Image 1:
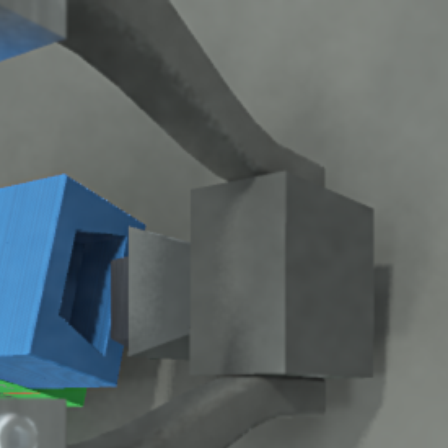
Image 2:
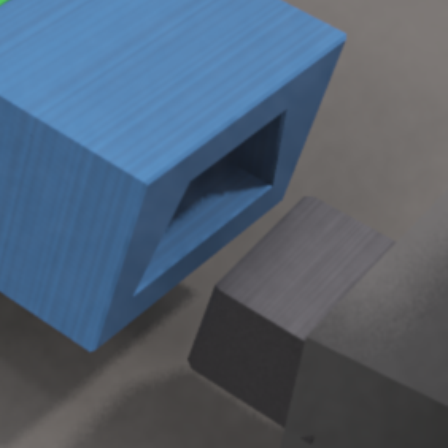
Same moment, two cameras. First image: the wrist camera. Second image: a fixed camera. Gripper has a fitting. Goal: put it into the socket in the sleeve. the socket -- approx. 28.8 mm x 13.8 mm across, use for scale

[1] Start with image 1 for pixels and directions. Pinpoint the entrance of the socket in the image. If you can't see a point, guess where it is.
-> (92, 283)

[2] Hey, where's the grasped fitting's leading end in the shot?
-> (128, 302)

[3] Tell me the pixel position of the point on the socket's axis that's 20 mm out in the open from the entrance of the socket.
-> (159, 276)

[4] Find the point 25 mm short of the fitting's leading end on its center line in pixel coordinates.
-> (214, 294)

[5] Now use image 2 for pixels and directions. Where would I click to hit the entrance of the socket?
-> (222, 193)

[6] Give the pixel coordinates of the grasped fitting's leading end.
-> (254, 268)

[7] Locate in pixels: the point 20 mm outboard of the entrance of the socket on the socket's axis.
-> (375, 283)

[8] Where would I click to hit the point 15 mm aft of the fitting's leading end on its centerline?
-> (371, 337)

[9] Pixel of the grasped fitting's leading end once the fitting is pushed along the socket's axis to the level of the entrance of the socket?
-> (195, 232)

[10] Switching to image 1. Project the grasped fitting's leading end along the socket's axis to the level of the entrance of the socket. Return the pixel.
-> (102, 305)

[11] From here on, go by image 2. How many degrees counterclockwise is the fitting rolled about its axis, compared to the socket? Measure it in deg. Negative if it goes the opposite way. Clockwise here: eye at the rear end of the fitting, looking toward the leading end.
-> 14

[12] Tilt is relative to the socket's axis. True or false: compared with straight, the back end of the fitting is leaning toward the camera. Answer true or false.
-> true

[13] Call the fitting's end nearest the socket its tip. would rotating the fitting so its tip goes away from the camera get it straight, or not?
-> no
